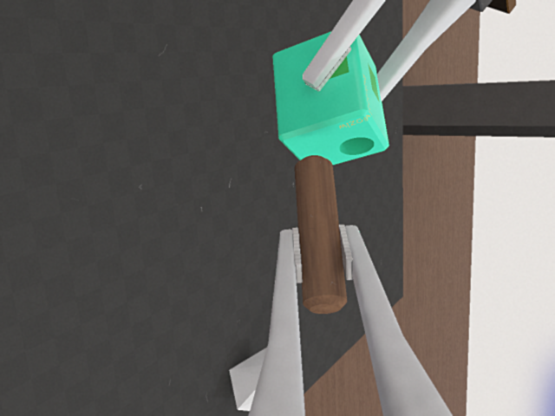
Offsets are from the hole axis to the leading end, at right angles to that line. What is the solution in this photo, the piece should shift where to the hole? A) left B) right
B
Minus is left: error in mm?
-15 mm
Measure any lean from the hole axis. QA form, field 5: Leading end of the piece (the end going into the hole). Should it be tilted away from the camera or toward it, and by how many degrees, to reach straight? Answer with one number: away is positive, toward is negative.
-6°
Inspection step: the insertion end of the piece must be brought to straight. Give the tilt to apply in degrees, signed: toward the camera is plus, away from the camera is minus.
6°
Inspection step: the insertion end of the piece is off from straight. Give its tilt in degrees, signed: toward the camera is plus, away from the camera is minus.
-6°
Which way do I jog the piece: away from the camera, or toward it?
away
